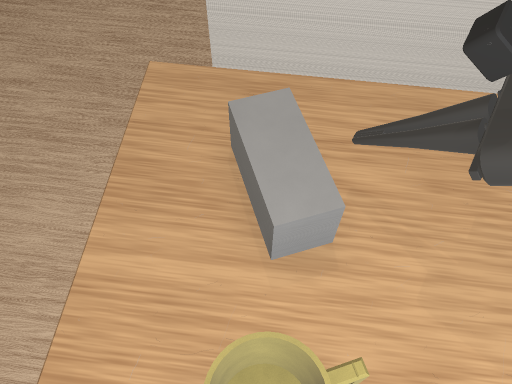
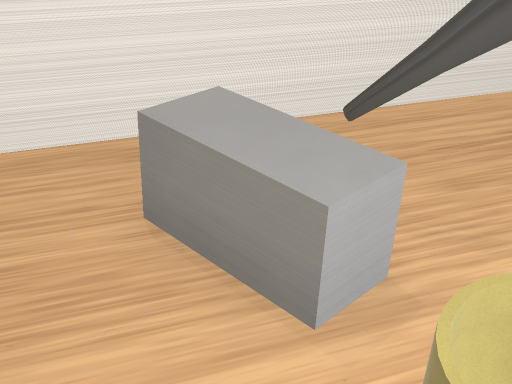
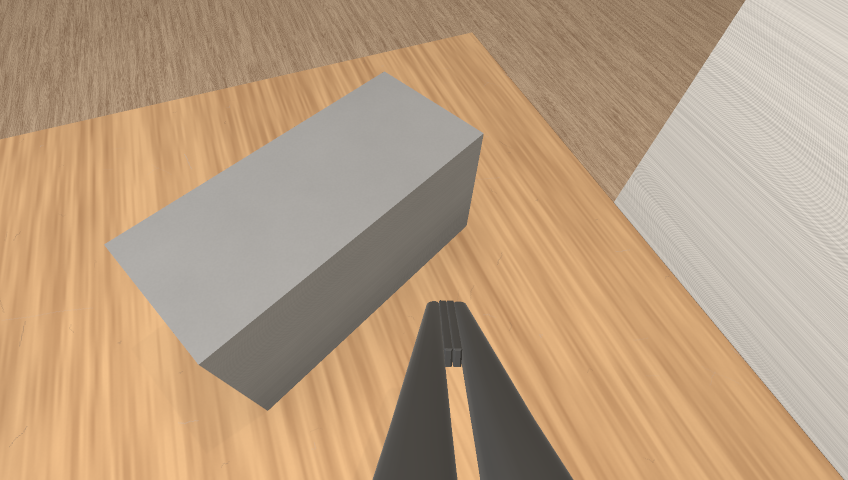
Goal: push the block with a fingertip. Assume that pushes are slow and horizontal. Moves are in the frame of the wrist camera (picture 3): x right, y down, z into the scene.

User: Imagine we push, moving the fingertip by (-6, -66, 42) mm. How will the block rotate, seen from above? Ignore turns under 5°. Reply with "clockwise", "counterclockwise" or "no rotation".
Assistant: counterclockwise

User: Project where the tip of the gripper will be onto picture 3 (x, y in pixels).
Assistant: (427, 143)

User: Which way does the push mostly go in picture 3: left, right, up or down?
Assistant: up

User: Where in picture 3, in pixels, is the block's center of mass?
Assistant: (328, 232)

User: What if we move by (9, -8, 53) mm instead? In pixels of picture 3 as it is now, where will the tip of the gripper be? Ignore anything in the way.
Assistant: (458, 271)

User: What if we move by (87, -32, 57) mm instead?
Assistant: (621, 220)
